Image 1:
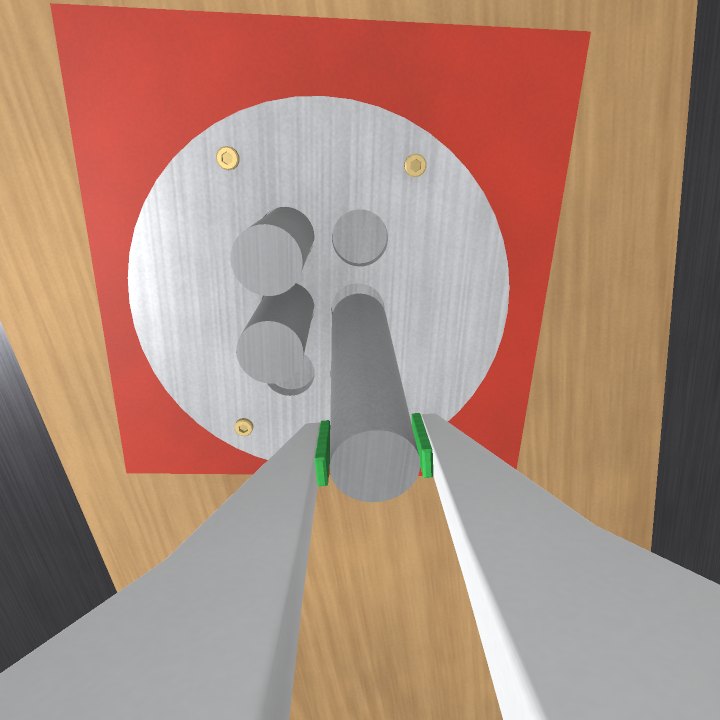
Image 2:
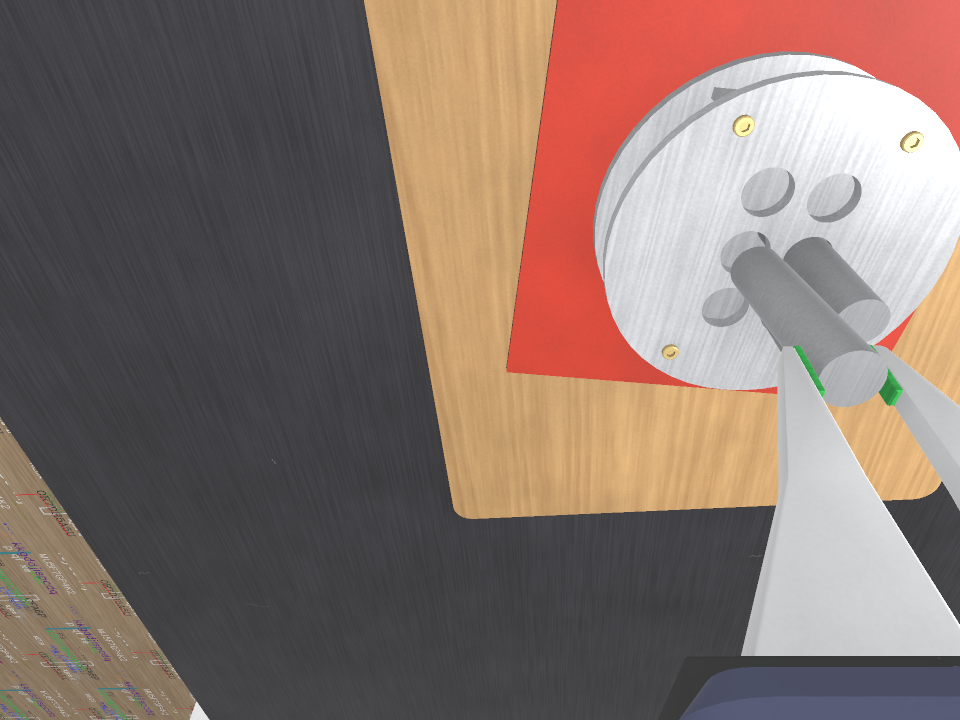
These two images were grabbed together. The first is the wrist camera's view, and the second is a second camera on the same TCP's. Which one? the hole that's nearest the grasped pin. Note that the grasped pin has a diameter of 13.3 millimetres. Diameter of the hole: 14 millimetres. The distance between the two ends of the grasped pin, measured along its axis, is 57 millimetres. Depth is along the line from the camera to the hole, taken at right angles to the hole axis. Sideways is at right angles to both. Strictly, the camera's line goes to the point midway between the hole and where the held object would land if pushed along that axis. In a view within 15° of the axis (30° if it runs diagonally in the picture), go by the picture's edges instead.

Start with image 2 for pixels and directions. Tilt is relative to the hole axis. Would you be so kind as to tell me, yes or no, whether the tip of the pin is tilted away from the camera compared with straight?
Yes
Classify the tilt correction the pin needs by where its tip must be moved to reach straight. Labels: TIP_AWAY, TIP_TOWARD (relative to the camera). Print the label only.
TIP_TOWARD
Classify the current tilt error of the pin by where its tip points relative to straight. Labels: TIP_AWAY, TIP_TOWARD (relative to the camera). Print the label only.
TIP_AWAY
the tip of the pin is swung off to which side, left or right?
left
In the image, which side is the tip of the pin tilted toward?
Left
